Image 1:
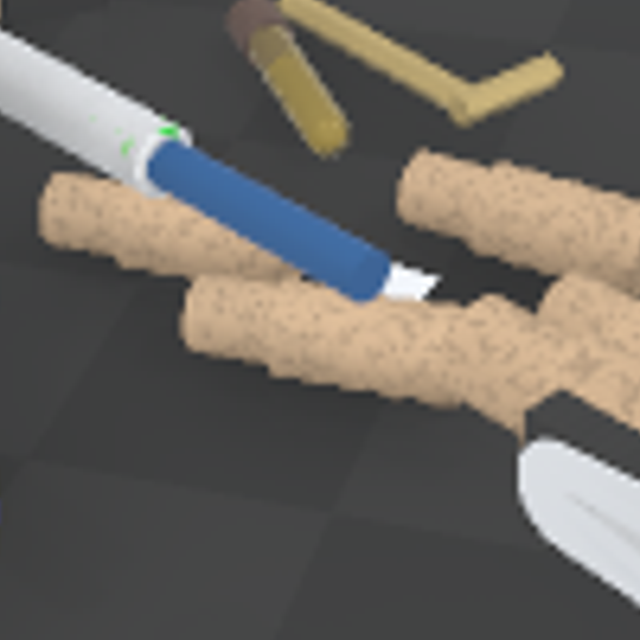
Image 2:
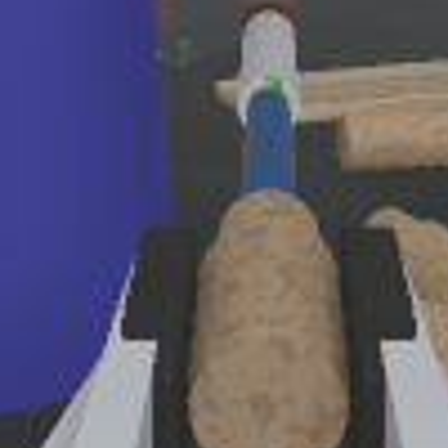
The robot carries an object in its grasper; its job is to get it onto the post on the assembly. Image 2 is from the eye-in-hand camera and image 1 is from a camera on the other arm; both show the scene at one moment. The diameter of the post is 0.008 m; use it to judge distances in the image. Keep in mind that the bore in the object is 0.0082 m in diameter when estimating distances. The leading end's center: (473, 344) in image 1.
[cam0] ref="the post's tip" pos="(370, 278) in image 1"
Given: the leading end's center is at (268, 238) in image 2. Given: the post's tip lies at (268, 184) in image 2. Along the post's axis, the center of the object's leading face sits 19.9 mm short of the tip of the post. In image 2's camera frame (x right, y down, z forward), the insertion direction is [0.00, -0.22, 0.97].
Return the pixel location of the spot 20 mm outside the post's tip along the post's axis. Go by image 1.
(474, 336)
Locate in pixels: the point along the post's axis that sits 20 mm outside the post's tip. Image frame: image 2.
(268, 228)
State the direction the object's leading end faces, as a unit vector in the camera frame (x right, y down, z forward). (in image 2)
[0.00, -0.22, 0.97]
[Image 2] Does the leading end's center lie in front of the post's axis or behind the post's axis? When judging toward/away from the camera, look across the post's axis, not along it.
Behind
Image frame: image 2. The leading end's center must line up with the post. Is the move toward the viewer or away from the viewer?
Toward
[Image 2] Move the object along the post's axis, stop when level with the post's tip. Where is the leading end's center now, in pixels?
(268, 192)
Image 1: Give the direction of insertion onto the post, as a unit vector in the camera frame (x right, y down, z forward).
[-0.66, -0.48, 0.58]
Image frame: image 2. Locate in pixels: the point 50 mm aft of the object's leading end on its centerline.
(268, 401)
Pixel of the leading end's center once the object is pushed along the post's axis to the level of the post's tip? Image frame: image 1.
(370, 286)
